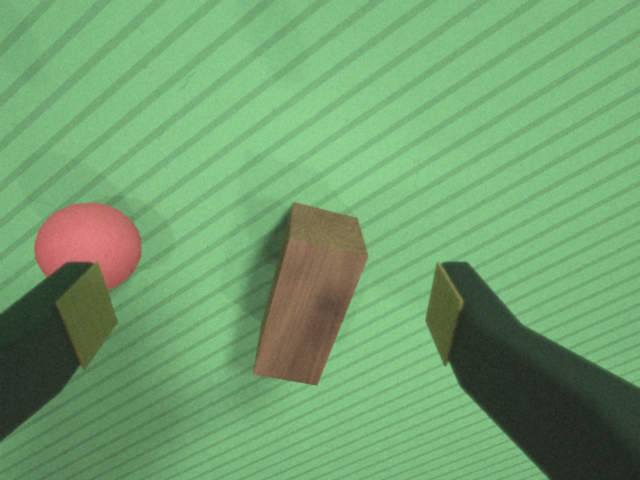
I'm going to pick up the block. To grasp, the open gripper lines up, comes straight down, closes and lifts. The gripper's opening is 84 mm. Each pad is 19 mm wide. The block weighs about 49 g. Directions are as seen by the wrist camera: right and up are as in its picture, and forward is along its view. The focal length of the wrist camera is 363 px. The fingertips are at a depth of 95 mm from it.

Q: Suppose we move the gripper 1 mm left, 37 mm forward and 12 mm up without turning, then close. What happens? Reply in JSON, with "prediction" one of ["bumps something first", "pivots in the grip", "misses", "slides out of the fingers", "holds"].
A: {"prediction": "misses"}

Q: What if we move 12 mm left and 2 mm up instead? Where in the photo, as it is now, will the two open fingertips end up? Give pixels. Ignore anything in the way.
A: (63, 285) and (386, 284)

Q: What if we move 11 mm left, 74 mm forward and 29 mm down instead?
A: (177, 333) and (358, 331)

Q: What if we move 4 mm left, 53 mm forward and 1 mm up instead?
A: (176, 272) and (382, 272)
